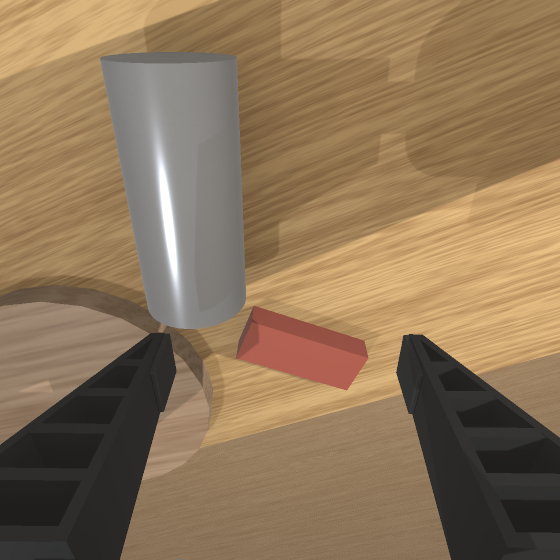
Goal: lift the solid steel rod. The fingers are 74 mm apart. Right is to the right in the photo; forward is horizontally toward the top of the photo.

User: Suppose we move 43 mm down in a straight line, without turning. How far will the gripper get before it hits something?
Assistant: About 21 mm
